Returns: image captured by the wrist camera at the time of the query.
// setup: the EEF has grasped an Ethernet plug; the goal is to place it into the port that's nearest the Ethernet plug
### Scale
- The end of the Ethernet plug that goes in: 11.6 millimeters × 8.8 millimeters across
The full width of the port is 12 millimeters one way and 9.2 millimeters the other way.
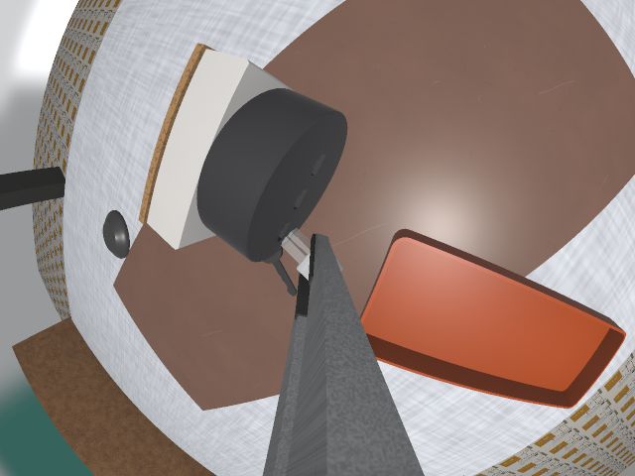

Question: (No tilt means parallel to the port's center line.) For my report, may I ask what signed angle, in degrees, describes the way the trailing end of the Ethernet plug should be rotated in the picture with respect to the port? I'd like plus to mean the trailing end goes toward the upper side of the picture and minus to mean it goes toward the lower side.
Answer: +10°
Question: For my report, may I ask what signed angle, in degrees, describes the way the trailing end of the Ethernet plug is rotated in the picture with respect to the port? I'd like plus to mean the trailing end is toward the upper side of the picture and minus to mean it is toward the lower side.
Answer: -10°
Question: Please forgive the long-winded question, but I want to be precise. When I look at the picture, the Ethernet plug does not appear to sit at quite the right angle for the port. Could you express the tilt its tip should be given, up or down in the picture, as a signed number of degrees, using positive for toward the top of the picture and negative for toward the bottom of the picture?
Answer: -10°
